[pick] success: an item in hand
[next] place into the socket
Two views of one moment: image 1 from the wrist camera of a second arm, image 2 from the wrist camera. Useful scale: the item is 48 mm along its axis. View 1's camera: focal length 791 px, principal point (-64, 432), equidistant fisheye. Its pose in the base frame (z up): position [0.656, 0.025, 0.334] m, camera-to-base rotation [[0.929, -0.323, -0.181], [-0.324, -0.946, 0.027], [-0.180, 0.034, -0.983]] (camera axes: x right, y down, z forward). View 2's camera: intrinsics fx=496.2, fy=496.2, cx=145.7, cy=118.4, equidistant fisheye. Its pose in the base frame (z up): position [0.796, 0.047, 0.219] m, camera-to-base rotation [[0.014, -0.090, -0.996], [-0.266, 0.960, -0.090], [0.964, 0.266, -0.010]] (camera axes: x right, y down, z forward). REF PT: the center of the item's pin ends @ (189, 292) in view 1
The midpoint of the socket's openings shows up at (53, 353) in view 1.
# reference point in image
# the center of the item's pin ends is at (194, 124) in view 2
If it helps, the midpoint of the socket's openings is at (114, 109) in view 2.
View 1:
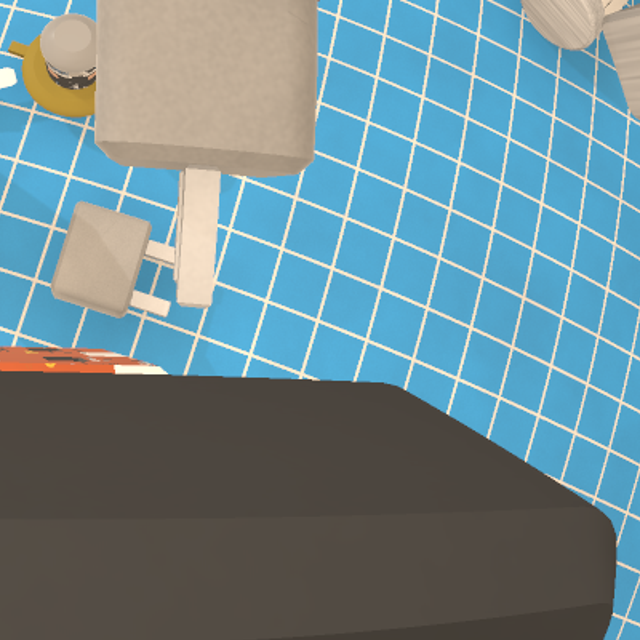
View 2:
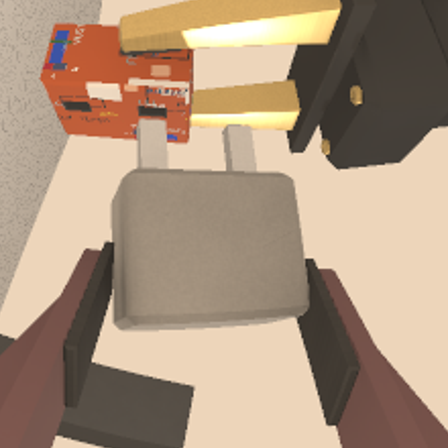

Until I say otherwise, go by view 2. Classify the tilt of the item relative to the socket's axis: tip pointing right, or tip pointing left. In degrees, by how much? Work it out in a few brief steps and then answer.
Tip at (194, 124)
30 mm back along its center line: (204, 244)
If it were straight, that would be at (183, 244)
The difference has a component of 20.6 px right
At about 4.45 px/mm, that's 20.6 / 4.45 = 4.6 mm
Its tail end leans asin(4.6 / 30) = 9° that way, so its tip points left
=> Left, 9°
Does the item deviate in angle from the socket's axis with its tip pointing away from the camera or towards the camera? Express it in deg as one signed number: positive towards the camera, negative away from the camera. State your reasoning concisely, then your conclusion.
Tip at (194, 124)
30 mm back along its center line: (204, 244)
If it were straight, that would be at (183, 244)
The difference has a component of 0.8 px towards the camera
At about 1.1 px/mm, that's 0.8 / 1.1 = 0.7 mm
Its tail end leans asin(0.7 / 30) = 1° that way, so its tip points away from the camera
=> -1
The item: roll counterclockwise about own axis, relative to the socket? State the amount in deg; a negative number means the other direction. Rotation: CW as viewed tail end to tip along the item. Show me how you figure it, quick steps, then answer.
Across its tip, its midline runs from (138, 121) to (247, 127)
Matched to the socket, that would run from (137, 128) to (251, 120)
So it's rolled about 16° clockwise
=> -16
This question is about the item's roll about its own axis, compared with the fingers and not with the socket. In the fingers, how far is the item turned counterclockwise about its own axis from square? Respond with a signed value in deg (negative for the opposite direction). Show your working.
Across its tip, its midline runs from (138, 121) to (247, 127)
Square in the fingers, that would run from (137, 127) to (251, 122)
So it's rolled about 13° clockwise
=> -13
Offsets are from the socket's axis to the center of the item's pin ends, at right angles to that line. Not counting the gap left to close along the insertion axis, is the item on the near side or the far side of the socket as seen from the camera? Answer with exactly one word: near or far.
near
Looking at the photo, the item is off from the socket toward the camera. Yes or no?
Yes
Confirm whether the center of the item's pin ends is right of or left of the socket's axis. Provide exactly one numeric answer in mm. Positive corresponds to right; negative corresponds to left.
+21.6
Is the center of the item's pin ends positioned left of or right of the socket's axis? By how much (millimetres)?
Right, 21.6 mm
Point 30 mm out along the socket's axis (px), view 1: (56, 166)
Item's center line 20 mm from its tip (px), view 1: (198, 140)
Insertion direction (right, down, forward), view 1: [-0.01, 0.99, 0.16]
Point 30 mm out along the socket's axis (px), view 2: (97, 209)
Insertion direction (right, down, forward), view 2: [0.12, -0.89, 0.44]
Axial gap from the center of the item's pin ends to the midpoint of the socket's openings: 10.2 mm
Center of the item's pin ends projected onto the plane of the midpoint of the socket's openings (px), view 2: (197, 89)
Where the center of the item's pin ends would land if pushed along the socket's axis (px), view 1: (186, 369)
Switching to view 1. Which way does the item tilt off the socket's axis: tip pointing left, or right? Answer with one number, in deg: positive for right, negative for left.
-2
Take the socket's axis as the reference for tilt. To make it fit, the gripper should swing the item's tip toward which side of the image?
Right
